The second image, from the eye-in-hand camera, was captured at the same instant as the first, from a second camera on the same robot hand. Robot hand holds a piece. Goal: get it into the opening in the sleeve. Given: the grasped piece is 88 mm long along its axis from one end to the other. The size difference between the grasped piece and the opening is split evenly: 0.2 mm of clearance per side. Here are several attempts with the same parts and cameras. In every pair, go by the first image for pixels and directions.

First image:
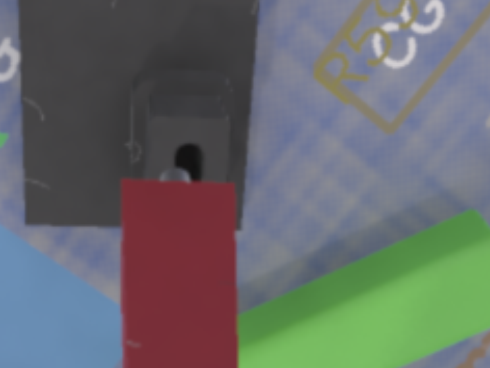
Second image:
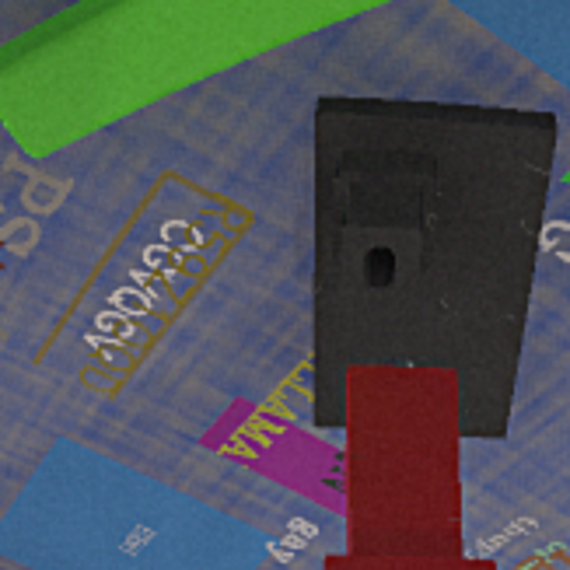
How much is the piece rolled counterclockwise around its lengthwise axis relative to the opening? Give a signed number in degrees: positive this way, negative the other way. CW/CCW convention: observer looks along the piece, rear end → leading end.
0.5

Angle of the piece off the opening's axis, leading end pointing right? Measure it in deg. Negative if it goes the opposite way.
5.5

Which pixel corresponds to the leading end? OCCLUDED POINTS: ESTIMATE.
(174, 192)

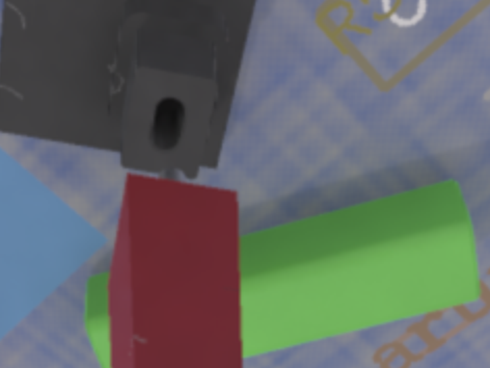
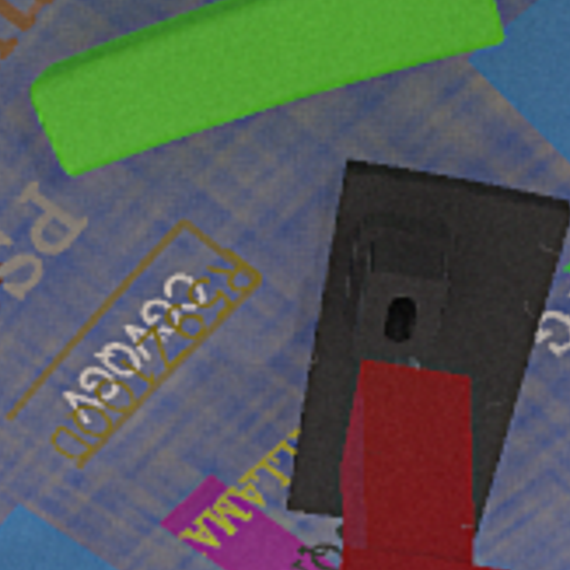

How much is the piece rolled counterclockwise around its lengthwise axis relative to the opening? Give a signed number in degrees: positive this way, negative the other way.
0.0

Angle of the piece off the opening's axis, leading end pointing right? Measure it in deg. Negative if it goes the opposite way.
-0.3

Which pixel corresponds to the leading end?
(168, 192)
